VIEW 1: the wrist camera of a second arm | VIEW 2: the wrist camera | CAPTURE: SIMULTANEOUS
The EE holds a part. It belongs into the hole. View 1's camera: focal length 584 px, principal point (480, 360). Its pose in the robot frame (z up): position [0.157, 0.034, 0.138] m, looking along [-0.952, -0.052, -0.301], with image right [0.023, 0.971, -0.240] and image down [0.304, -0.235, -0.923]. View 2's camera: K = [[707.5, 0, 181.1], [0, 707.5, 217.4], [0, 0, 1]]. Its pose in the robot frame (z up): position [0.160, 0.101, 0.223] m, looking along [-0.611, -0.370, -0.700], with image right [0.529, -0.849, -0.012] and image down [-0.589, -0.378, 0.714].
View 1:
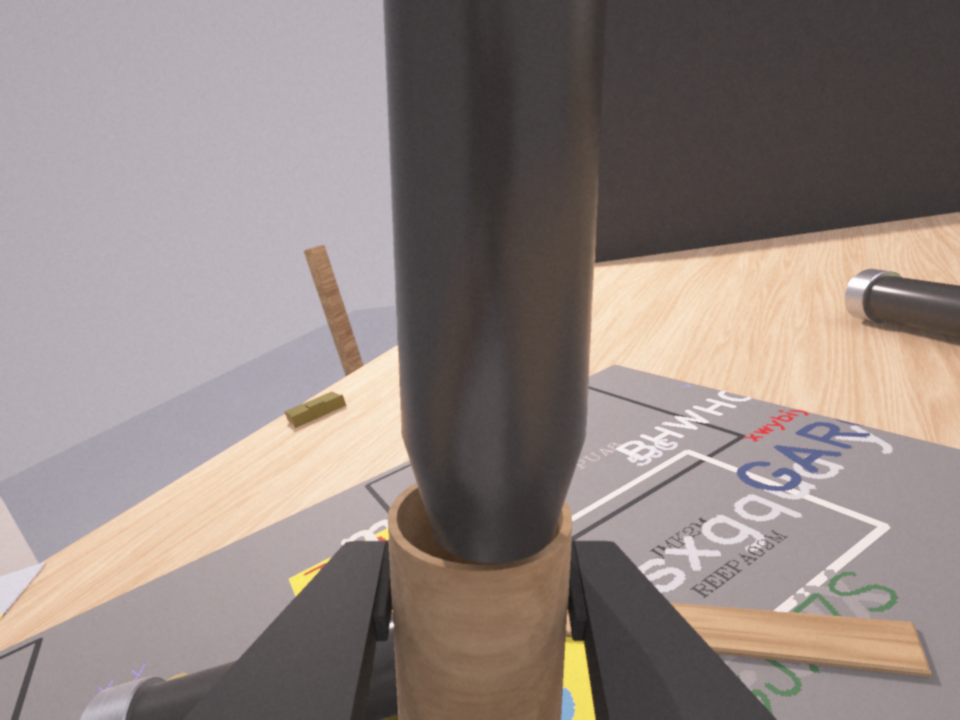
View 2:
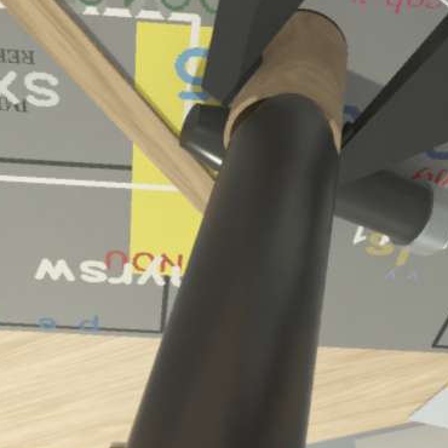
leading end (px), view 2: (289, 125)
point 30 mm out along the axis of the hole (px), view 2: (265, 217)
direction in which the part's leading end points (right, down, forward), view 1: [0.00, 0.96, 0.27]
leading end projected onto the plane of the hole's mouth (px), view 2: (290, 122)
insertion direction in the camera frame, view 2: [0.22, -0.60, 0.77]
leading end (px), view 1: (493, 526)
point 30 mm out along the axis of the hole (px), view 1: (479, 322)
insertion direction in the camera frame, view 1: [0.00, 0.95, 0.30]
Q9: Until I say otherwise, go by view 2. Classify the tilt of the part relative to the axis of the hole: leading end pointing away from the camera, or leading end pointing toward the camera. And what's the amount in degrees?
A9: toward, 2°
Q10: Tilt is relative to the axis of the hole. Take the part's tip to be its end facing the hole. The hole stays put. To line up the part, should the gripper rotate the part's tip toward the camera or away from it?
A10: Rotate the tip 2° away from the camera.
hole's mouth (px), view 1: (479, 512)
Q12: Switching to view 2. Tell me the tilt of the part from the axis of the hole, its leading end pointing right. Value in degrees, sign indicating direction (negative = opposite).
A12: +1
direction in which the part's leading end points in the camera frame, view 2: [0.23, -0.63, 0.74]
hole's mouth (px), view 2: (281, 143)
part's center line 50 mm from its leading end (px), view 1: (494, 160)
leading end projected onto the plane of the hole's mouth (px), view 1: (493, 534)
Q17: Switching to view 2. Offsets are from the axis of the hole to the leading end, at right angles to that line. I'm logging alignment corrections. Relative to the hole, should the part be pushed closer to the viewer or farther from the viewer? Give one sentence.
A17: It should be pushed farther from the viewer.
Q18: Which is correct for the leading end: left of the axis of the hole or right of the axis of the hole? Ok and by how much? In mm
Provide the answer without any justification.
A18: right, 1.2 mm
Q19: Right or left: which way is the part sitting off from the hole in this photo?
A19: right
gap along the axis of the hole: 1.3 mm
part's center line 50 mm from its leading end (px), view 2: (256, 270)
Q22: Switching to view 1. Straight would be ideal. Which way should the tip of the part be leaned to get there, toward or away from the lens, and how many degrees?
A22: Away from the lens, 2°
